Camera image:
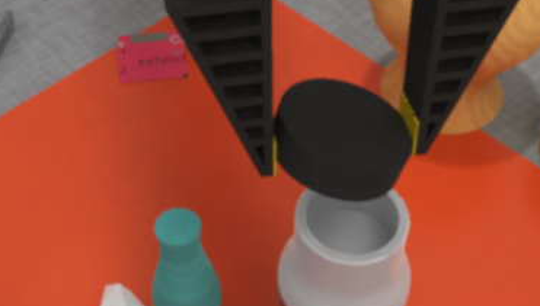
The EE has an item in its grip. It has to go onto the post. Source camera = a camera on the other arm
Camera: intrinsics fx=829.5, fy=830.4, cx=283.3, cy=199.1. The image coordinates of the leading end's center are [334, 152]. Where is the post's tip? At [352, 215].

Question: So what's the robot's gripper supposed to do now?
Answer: Swing the item's rear end 13.8° to the left and 9.8° toward the viewer, pivoting on its leading end. Shift the item 9 mm to the right and 2 mm toward the viewer. Then guide it straight on.

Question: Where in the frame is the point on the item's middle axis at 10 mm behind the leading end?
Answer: [344, 129]

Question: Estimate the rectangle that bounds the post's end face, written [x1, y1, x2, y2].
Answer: [297, 173, 407, 261]

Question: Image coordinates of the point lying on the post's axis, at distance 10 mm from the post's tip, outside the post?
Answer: [354, 198]

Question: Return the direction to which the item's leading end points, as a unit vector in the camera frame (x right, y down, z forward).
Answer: [-0.28, 0.69, 0.67]

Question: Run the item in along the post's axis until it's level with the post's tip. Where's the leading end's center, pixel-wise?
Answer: [328, 207]
